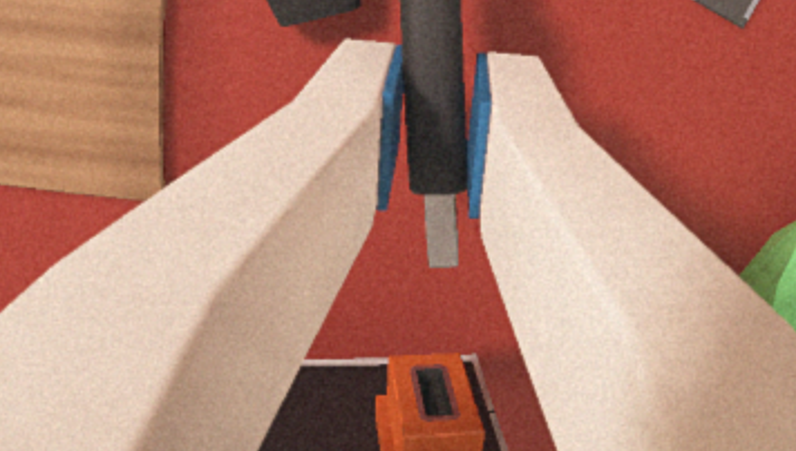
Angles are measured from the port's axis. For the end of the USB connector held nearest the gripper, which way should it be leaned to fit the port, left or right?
right

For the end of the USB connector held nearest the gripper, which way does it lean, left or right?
left

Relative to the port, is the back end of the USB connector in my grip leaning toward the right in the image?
No

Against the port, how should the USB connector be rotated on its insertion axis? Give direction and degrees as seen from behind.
Anticlockwise 10.7°

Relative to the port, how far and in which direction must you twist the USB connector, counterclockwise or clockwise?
Twist it 10.7° counterclockwise.

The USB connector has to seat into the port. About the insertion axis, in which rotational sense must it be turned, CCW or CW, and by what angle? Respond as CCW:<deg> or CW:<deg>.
CCW:10.7

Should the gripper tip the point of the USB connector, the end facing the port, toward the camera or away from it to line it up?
Away from it

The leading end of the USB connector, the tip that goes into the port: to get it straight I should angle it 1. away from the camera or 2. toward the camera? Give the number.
1
